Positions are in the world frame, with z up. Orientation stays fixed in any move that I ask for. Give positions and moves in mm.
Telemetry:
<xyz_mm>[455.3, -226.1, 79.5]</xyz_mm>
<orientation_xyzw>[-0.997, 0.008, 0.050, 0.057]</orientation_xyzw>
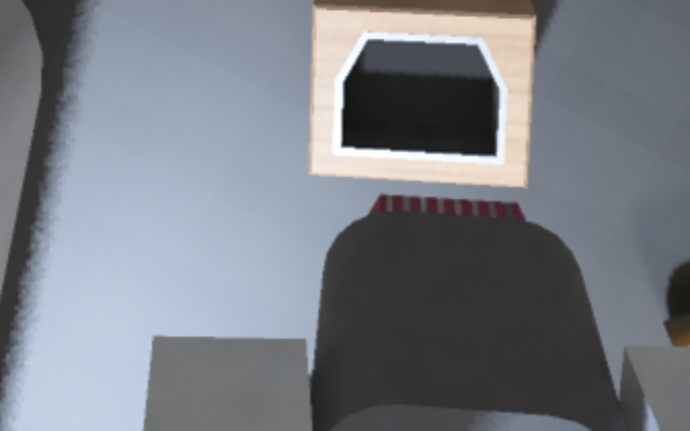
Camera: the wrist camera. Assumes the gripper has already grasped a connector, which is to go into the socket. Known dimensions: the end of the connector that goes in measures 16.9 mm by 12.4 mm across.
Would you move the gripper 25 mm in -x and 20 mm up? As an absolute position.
[430.3, -226.1, 99.5]
